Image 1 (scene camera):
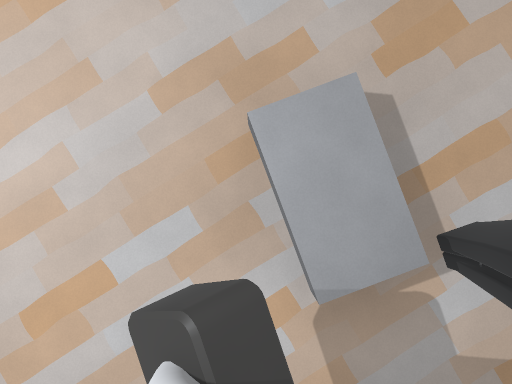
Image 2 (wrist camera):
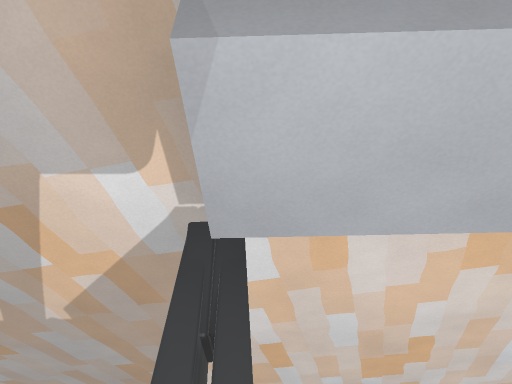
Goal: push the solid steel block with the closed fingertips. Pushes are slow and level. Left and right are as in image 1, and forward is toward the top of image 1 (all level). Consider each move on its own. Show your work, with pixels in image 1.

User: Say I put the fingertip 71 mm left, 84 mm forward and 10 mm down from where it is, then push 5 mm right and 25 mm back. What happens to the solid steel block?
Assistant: Center of mass: (331, 188)
Path: (299, 65) to (310, 117)
Looking along the push, its line passes 1 mm right of the center of mass.
That leaves almost no lever to turn it.
Answer: It slides along with almost no turn.

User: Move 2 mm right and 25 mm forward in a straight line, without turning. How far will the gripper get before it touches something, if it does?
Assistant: Path of the gripper's tip: (462, 244) to (465, 189)
Height above the table: 15 mm to 15 mm
Nothing is in the way.
Answer: All the way
